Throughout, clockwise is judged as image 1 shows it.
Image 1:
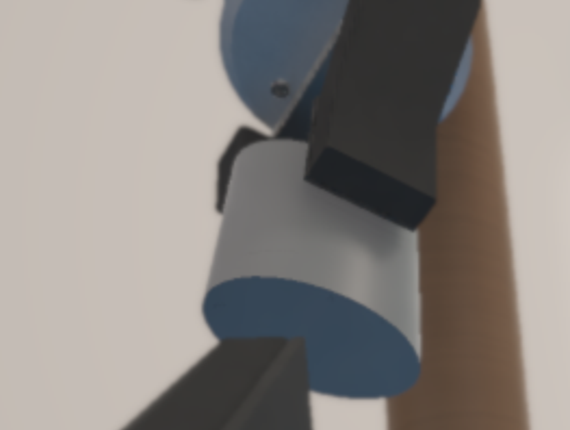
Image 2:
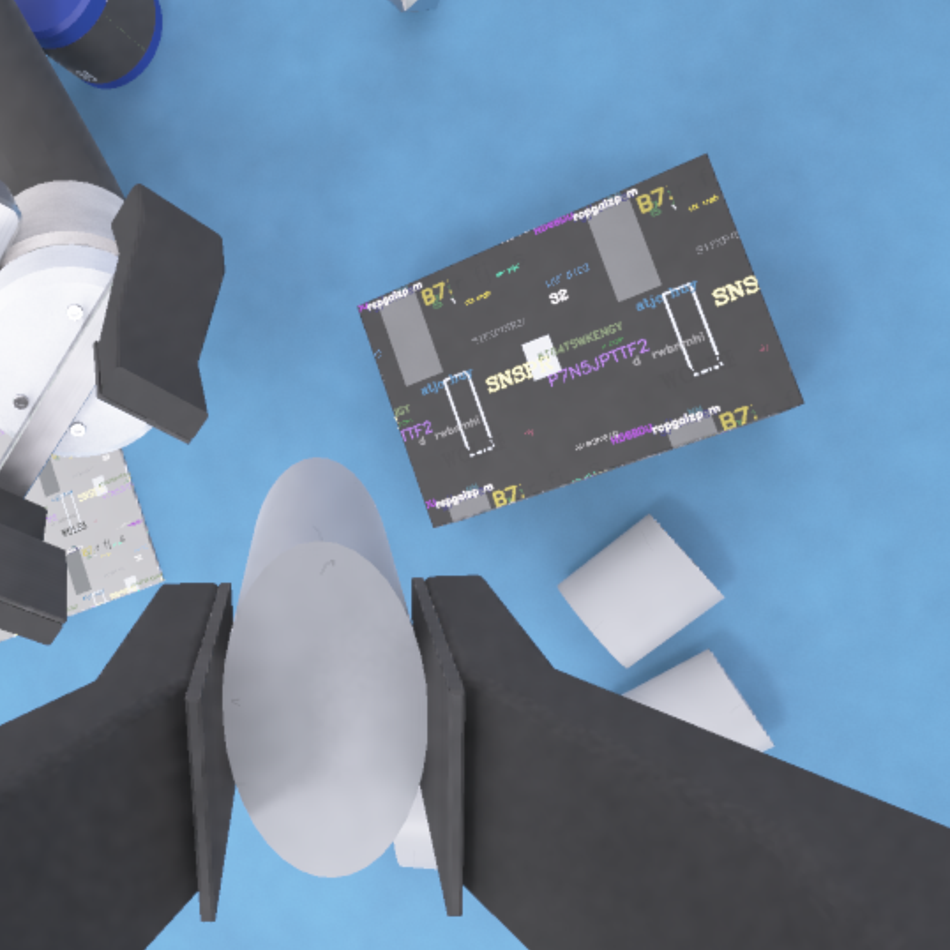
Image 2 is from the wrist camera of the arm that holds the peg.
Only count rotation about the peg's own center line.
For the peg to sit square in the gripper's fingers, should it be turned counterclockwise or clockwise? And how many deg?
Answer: counterclockwise, 1°
